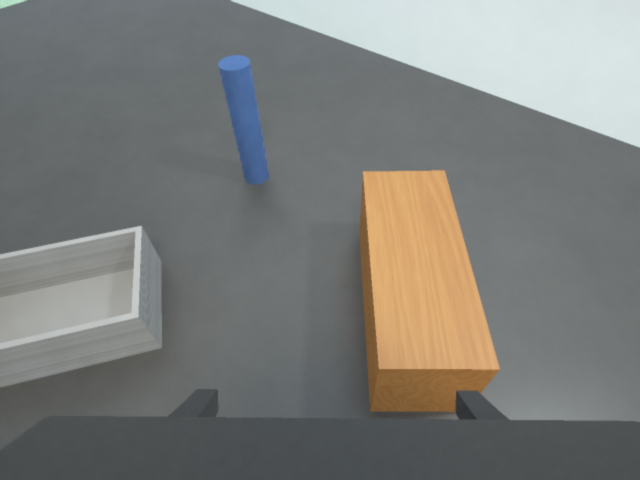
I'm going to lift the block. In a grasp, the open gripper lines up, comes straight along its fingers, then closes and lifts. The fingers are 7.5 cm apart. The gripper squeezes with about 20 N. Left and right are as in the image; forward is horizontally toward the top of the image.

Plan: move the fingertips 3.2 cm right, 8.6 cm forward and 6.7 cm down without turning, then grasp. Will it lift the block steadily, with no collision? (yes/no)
no

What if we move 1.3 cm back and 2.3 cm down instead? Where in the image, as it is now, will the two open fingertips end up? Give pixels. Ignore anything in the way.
[227, 459] and [448, 462]

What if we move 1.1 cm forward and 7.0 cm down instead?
[255, 424] and [416, 426]

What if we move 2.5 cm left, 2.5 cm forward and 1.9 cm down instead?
[177, 353] and [367, 353]
